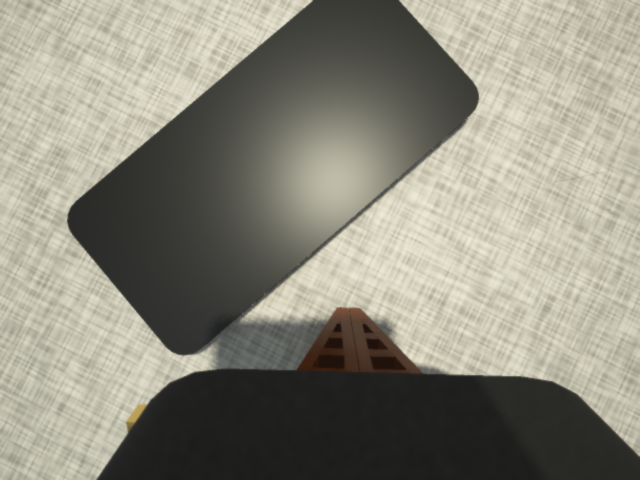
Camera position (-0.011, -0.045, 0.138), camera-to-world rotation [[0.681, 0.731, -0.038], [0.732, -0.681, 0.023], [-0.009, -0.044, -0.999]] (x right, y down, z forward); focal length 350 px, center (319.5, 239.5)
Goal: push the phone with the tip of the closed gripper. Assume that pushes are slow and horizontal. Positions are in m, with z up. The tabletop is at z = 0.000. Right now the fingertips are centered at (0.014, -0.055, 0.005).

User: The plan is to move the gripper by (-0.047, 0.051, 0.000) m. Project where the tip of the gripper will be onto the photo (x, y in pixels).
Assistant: (360, 142)

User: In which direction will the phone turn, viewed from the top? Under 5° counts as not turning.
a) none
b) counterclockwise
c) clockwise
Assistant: b

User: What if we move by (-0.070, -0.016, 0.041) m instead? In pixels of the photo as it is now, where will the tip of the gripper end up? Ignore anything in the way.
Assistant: (137, 200)

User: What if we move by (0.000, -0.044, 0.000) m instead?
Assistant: (261, 404)

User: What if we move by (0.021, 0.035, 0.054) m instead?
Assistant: (542, 335)

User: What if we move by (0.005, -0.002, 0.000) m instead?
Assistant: (353, 337)
